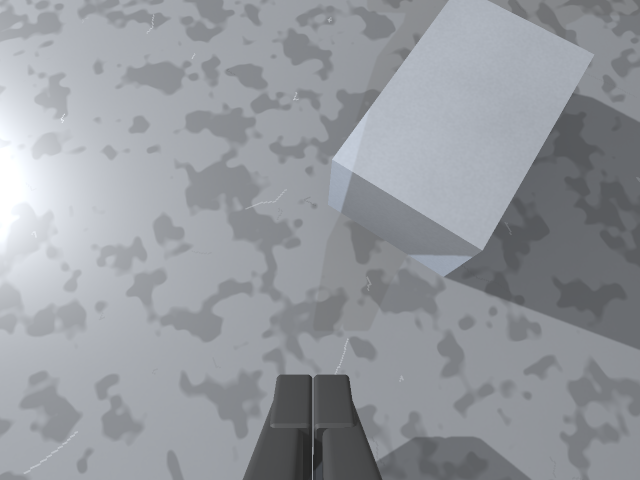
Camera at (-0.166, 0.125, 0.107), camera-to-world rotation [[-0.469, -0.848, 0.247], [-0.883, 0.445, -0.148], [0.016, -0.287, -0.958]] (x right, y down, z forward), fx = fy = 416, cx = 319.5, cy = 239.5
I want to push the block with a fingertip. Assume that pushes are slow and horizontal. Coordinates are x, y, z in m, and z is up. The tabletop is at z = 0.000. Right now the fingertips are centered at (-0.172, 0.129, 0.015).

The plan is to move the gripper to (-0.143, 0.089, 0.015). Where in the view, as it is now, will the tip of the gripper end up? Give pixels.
(400, 201)

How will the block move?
It slides along with almost no turn.

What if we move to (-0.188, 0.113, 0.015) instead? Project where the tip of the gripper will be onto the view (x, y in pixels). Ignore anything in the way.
(416, 440)

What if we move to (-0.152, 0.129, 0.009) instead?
(272, 319)
